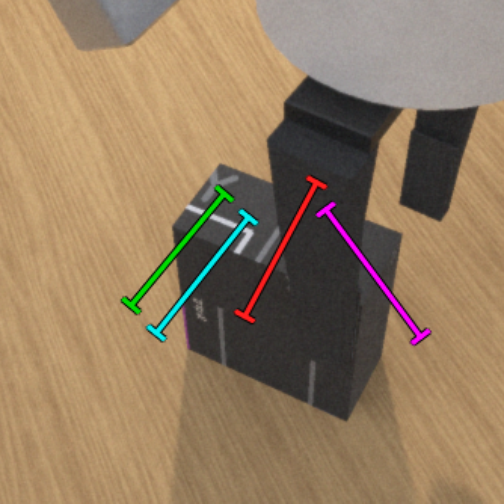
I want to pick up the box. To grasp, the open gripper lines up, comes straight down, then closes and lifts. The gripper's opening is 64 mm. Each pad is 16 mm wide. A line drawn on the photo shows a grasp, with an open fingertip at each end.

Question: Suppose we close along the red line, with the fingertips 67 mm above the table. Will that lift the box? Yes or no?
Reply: Yes
